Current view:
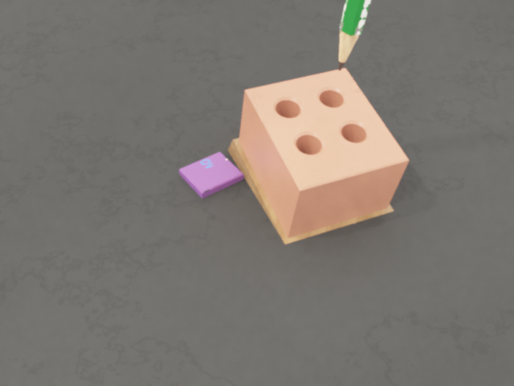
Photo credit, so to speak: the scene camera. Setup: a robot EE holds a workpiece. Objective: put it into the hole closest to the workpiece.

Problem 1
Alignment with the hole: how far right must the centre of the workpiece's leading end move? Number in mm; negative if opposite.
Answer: -0.1

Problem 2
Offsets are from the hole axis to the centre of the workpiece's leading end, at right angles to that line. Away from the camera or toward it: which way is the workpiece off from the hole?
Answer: away

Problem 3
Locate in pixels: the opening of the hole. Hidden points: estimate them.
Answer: (332,97)

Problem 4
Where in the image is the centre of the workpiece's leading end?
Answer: (339,70)

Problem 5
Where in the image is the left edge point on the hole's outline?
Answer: (320,94)

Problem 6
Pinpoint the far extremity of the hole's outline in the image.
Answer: (334,88)

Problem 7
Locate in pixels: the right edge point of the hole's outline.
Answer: (344,100)

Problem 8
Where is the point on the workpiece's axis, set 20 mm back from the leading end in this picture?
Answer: (348,35)

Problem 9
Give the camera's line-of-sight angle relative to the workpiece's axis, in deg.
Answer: 50

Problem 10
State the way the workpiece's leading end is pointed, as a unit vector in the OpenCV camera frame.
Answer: [-0.10, 0.61, 0.79]

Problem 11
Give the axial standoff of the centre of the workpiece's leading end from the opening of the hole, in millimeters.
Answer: 14.3

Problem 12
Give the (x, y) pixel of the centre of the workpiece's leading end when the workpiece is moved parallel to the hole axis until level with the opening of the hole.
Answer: (333,92)
